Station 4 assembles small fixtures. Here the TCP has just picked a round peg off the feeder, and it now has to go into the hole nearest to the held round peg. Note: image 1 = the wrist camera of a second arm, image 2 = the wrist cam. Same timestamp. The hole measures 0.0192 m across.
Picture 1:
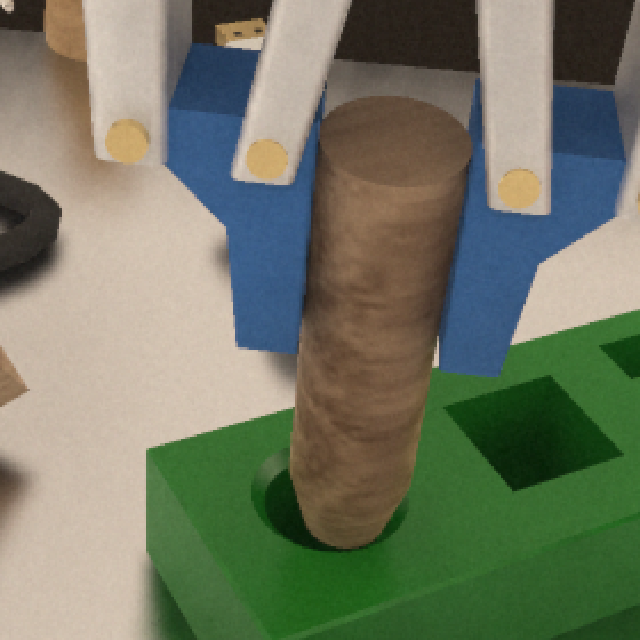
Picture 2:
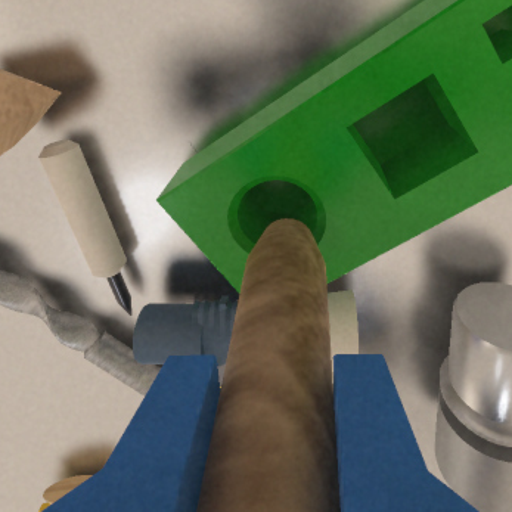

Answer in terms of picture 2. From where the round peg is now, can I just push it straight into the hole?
No. Swing the round peg's back end 4° toward the camera, pivoting on its leading end. Move the round peg 3.0 mm left and 4.3 mm toward the camera. Then push it straight in.
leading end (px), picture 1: (344, 516)
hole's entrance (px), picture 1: (330, 494)
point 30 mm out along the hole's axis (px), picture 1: (349, 334)
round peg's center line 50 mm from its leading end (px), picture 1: (381, 245)
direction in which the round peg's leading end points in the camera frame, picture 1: [-0.08, 0.67, 0.74]
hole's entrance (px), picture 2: (276, 220)
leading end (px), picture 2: (287, 239)
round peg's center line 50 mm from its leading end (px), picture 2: (270, 489)
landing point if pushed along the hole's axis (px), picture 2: (287, 237)
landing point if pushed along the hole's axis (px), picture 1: (344, 519)
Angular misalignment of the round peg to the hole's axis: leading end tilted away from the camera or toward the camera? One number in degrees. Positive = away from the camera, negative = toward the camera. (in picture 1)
4
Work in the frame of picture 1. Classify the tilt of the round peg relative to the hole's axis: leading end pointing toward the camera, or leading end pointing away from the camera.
away
